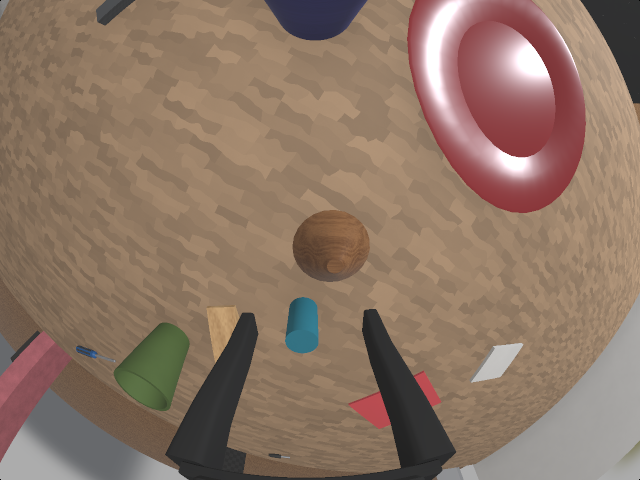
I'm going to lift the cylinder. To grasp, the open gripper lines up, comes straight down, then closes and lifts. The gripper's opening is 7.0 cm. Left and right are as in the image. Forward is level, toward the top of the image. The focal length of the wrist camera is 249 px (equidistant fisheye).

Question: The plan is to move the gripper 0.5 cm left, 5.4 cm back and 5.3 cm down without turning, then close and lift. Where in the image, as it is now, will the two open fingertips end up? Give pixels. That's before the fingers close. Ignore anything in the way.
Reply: (269, 332) and (342, 330)

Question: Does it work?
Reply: No

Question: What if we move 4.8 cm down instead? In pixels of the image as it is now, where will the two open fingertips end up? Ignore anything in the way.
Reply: (267, 287) and (352, 284)

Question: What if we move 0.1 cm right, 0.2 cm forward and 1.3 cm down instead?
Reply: (261, 310) and (361, 307)

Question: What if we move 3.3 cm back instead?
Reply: (262, 358) and (358, 355)
